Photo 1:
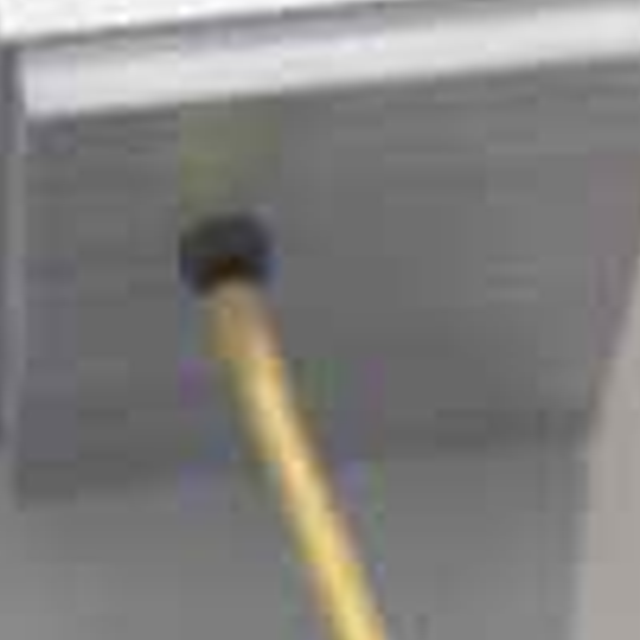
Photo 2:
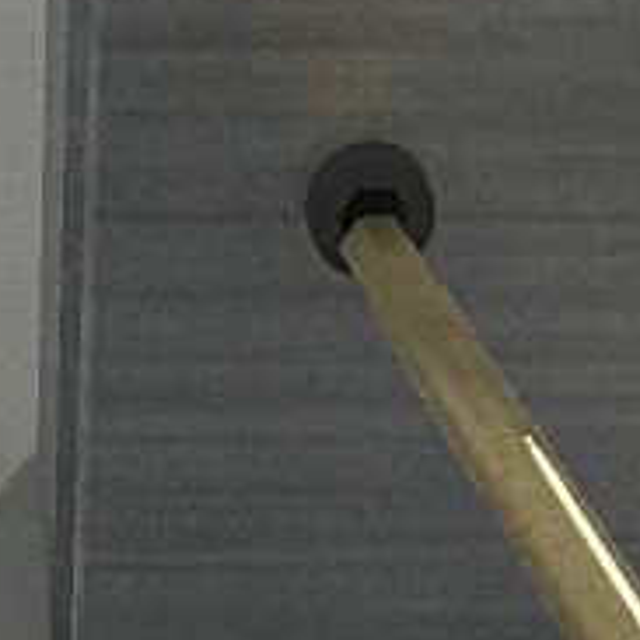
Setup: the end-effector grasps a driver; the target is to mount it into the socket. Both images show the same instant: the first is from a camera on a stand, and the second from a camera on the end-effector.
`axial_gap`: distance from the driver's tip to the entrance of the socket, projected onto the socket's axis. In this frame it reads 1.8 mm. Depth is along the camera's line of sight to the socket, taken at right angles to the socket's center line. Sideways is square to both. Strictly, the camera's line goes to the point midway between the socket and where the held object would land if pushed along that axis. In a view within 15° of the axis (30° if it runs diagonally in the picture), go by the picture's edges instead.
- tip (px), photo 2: (372, 244)
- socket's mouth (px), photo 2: (373, 218)
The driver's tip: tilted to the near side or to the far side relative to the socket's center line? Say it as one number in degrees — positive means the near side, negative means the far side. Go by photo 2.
3.7
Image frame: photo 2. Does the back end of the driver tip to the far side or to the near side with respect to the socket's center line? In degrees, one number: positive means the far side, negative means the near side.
3.7
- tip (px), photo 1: (229, 294)
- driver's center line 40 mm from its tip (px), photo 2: (575, 566)
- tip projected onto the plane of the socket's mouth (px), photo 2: (368, 233)
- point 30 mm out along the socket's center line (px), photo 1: (296, 570)
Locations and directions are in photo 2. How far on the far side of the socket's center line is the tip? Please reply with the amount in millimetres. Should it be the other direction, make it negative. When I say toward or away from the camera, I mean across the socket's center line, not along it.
0.7
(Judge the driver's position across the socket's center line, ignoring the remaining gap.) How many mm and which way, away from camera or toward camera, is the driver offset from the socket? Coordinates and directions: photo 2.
0.7 mm away from the camera.
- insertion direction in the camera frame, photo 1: [-0.13, -0.85, 0.51]
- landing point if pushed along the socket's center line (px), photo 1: (225, 277)
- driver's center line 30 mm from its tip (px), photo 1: (339, 592)
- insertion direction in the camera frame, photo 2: [0.00, -0.56, 0.83]
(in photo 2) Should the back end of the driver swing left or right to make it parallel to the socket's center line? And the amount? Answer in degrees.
left, 5.7 degrees
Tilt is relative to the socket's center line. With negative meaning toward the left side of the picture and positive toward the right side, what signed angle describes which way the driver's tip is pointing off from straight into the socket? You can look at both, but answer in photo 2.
-5.7°
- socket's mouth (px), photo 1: (228, 270)
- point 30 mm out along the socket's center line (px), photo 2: (449, 431)
